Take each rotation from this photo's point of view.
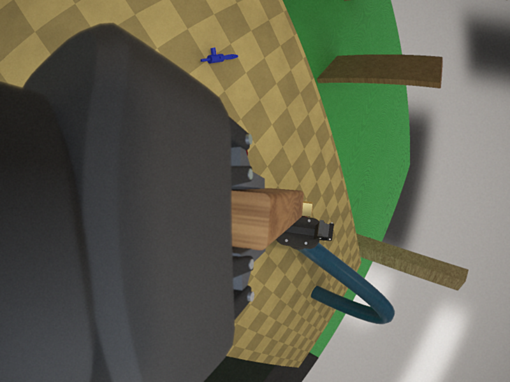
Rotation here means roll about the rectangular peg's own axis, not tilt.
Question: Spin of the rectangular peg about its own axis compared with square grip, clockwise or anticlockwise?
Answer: clockwise
